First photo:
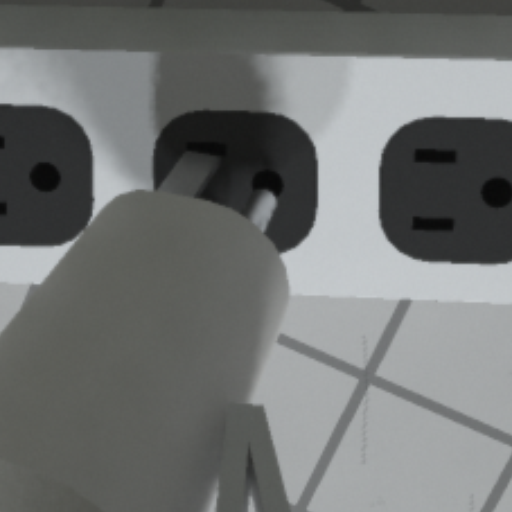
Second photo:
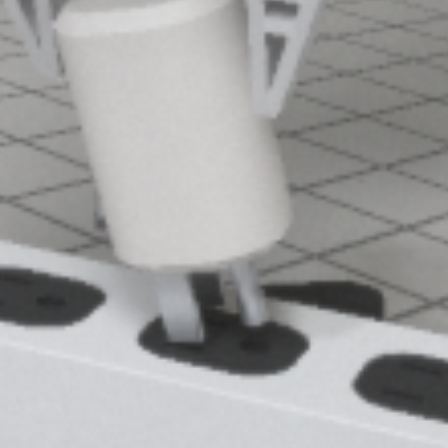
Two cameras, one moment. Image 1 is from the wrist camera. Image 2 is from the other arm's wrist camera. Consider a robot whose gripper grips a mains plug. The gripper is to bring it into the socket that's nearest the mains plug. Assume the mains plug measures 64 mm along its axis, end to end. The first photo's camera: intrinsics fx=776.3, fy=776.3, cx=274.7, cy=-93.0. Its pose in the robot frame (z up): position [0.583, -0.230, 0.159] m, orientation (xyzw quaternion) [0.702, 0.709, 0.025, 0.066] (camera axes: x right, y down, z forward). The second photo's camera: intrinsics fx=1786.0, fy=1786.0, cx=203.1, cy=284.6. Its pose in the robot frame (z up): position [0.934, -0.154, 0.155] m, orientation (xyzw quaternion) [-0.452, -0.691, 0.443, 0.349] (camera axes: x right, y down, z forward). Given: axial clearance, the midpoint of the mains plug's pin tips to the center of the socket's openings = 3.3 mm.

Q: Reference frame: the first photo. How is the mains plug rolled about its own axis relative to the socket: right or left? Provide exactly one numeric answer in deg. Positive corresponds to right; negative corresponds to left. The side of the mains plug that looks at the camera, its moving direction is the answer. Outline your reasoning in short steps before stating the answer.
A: Across its tip, its midline runs from [189, 184] to [277, 201]
Matched to the socket, that would run from [189, 184] to [277, 201]
So it's rolled about 0°
So: 0
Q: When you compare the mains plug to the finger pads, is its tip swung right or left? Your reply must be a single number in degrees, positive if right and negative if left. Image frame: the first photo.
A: 15
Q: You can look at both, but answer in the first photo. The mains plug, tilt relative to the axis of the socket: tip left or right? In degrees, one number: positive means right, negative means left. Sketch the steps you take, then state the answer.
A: Tip at [232, 192]
50 mm back along its center line: [76, 457]
If it were straight, that would be at [181, 414]
The difference has a component of 95.5 px left
At about 8.78 px/mm, that's 95.5 / 8.78 = 10.9 mm
Its rear end leans asin(10.9 / 50) = 13° that way, so its tip points right
So: 13
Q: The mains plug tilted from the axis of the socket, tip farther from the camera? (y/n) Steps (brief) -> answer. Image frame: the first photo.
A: Tip at [232, 192]
50 mm back along its center line: [76, 457]
If it were straight, that would be at [181, 414]
The difference has a component of 85.2 px farther from the camera
At about 7.85 px/mm, that's 85.2 / 7.85 = 10.9 mm
Its rear end leans asin(10.9 / 50) = 13° that way, so its tip points closer to the camera
So: no
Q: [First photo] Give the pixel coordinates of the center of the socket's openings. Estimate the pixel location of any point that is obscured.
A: [234, 183]
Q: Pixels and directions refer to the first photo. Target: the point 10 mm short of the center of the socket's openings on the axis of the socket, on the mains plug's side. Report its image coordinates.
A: [228, 212]
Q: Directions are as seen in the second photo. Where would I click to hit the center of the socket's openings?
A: [224, 340]
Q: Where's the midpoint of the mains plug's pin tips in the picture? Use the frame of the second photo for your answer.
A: [225, 323]
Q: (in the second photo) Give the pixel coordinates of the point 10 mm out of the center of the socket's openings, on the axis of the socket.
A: [229, 289]
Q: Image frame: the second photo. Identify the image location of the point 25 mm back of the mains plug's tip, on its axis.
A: [194, 198]
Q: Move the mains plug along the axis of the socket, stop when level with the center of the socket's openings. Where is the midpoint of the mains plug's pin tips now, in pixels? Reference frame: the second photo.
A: [224, 340]
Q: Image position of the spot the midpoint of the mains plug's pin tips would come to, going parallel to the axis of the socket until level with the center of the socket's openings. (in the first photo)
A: [234, 183]
